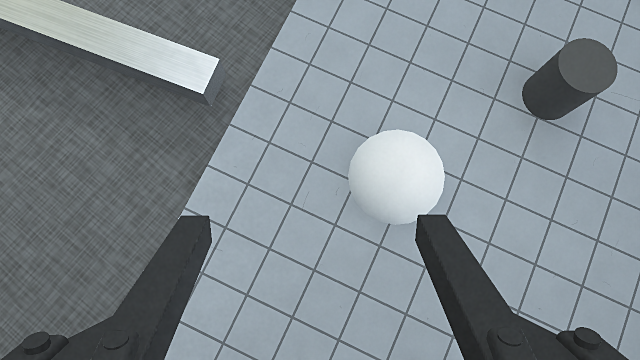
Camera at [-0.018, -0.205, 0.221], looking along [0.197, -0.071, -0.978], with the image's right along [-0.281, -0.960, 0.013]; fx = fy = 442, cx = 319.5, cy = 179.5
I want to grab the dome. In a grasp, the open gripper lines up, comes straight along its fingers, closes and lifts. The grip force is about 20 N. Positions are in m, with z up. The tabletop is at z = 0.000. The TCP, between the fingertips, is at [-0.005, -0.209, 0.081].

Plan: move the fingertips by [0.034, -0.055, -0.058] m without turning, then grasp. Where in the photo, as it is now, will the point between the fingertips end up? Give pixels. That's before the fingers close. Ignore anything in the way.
[406, 138]

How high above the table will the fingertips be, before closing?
0.024 m

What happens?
It slips out as the fingers close.

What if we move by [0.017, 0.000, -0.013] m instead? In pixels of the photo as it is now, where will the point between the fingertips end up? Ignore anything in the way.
[300, 185]

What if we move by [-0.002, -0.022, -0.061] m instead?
[362, 231]

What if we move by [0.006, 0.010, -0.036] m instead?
[285, 231]

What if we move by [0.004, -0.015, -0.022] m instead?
[349, 212]

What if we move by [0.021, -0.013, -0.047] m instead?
[330, 185]

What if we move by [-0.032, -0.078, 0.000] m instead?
[579, 256]
